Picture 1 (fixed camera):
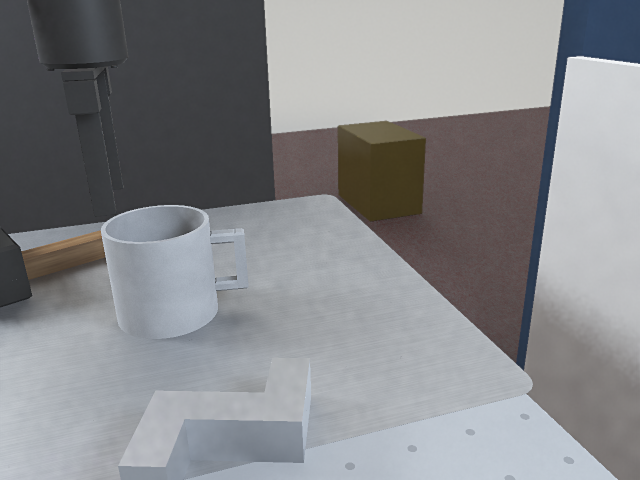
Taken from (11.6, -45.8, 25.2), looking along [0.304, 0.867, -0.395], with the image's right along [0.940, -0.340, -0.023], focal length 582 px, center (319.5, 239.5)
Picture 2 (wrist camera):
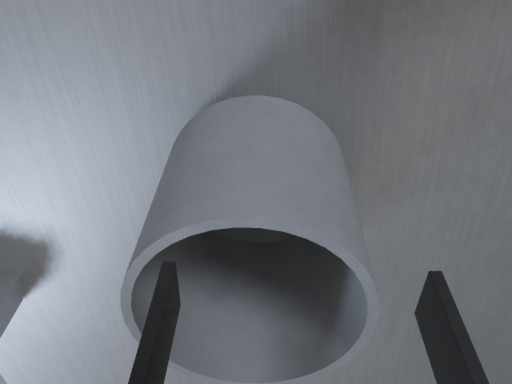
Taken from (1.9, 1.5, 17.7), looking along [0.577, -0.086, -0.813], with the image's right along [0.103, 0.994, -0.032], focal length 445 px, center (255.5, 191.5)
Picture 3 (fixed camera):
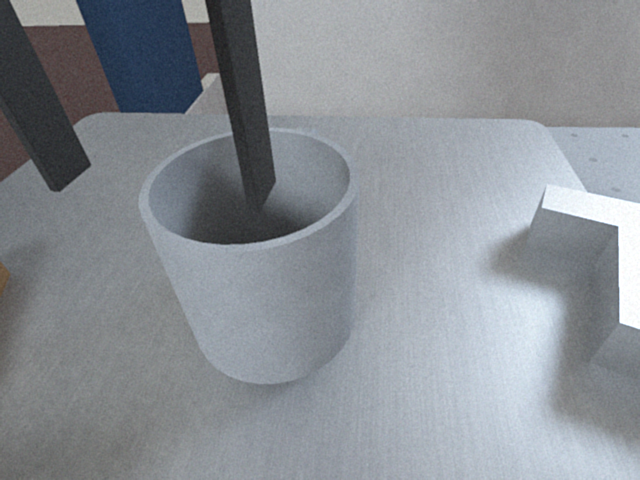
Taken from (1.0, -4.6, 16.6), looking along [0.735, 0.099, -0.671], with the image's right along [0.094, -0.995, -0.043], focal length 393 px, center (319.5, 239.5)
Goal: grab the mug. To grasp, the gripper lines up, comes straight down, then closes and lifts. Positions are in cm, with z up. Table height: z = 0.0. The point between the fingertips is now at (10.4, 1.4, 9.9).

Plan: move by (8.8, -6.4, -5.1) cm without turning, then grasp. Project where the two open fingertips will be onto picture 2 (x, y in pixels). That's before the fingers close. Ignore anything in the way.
(103, 336) and (231, 341)

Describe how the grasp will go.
A finger hits the mug on the way in.

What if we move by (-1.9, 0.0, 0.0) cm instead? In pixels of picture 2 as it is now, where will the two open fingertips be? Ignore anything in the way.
(161, 223) and (429, 232)

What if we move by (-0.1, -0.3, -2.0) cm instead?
(180, 228) and (391, 236)

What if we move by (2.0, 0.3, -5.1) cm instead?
(221, 217) and (386, 222)

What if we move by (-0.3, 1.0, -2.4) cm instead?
(225, 212) and (435, 219)

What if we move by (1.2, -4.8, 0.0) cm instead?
(18, 320) and (237, 328)

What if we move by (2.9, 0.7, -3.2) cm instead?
(231, 271) and (407, 277)

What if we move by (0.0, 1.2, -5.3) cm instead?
(238, 166) and (414, 172)
